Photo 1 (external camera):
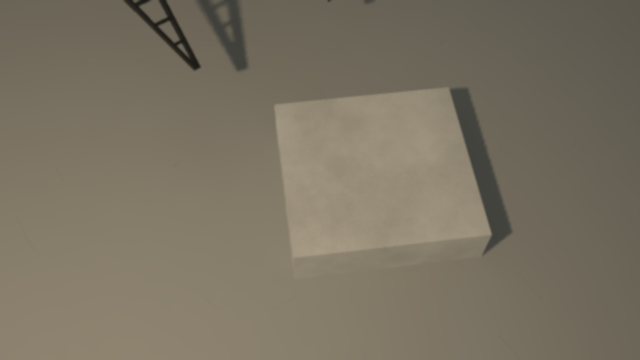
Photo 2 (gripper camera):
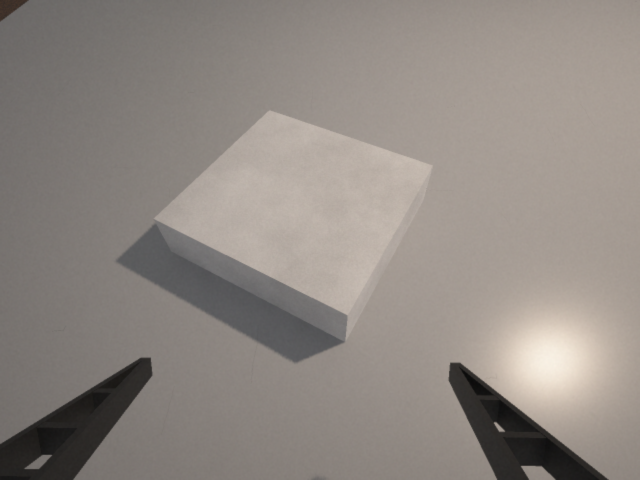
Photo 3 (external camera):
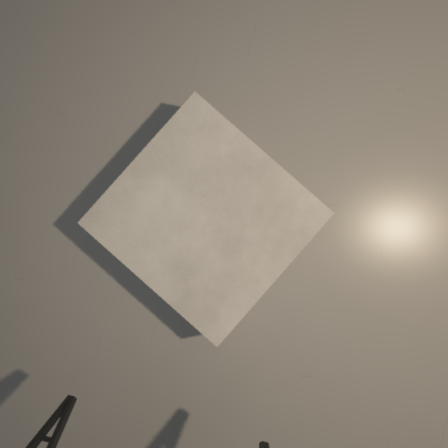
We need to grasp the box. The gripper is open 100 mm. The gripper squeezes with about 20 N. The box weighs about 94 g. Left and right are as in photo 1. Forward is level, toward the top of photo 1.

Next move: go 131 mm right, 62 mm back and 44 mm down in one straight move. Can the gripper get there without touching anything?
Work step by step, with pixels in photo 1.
Path of the gripper's tip: (267, 33) to (467, 153)
Height above the table: 56 mm to 12 mm
After 82 mm, a finger hits the box at (312, 135).
Answer: No
